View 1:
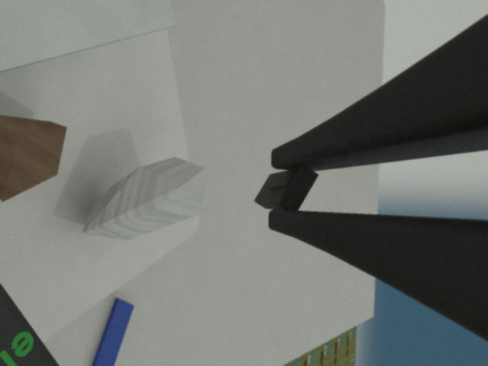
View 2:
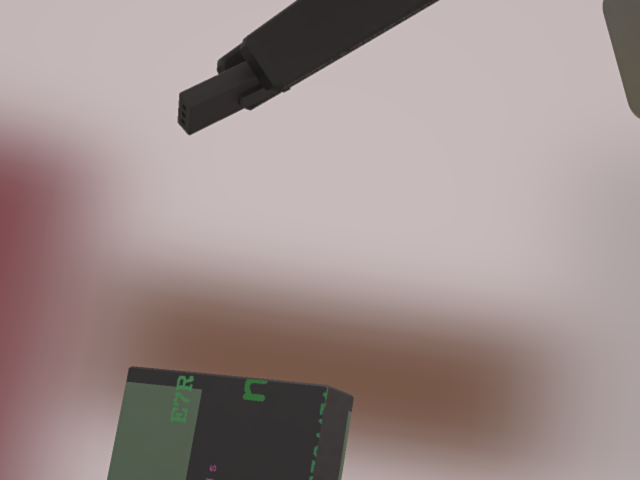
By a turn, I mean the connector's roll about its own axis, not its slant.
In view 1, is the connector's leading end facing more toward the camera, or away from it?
Away

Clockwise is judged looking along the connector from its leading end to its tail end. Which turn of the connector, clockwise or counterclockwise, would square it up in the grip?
Clockwise

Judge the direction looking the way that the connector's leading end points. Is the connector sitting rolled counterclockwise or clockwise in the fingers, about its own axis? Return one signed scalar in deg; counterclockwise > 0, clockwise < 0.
-29
